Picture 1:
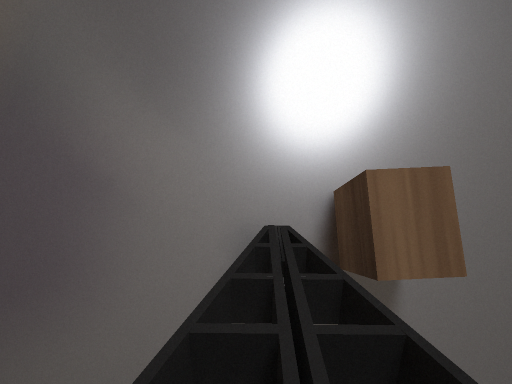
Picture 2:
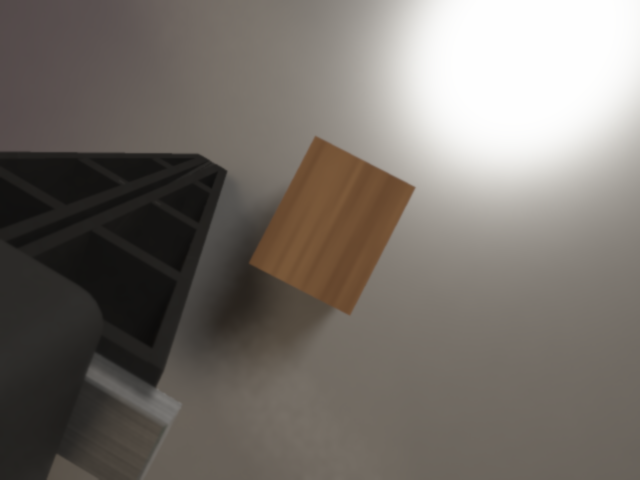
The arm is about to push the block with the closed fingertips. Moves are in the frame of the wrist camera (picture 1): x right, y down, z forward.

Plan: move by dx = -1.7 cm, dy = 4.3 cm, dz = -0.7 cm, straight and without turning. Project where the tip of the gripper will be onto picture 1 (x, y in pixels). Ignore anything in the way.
(243, 323)

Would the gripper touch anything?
No.

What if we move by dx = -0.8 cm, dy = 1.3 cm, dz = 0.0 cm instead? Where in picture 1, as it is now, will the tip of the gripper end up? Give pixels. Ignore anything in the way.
(260, 257)

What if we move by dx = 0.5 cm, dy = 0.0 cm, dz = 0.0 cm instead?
(285, 232)
